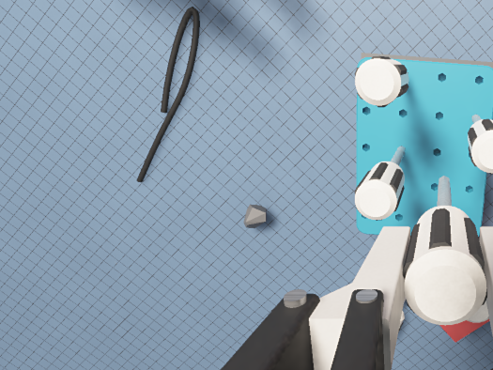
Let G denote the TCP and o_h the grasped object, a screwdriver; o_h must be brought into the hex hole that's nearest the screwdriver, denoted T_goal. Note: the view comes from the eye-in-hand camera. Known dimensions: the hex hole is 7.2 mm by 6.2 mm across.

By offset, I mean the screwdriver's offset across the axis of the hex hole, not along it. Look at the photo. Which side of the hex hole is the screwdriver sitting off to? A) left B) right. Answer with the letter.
B
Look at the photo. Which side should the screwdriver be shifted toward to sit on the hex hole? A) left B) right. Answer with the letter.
A
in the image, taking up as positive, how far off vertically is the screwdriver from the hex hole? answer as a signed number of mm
+3.6 mm
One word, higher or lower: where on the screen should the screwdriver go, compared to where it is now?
lower
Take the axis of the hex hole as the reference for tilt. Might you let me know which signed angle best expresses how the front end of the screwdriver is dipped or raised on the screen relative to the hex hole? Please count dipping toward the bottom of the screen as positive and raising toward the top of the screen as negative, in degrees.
+4.7°
